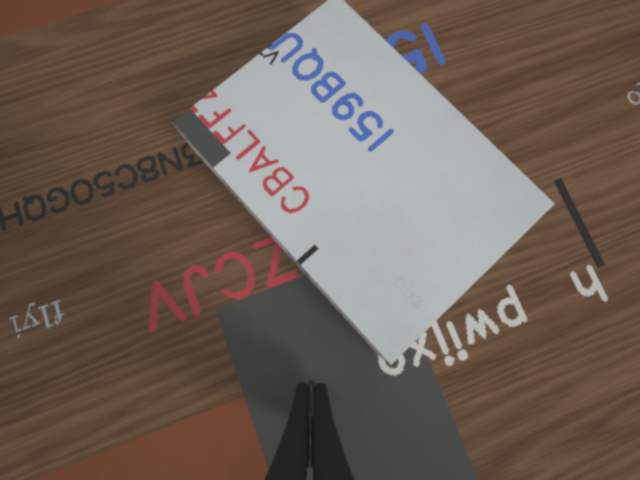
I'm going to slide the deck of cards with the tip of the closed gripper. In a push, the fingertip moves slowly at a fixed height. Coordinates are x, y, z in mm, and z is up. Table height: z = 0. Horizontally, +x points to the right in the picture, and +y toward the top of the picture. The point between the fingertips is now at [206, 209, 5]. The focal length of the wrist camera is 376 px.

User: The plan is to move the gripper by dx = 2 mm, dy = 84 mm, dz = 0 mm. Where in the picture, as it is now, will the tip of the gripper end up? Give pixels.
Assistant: [318, 151]

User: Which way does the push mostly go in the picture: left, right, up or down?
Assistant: up

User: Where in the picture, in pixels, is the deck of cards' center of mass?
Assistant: [357, 173]

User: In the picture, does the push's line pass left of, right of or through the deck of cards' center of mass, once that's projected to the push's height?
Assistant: Left of it

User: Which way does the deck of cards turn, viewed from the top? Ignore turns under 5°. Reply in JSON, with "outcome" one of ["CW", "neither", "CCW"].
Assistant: {"outcome": "CW"}

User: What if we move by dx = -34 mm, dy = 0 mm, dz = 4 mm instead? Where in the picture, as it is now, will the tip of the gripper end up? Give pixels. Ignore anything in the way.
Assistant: [199, 407]

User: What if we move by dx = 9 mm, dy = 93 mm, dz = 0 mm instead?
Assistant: [336, 128]

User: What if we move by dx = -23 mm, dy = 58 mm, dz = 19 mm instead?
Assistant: [232, 208]
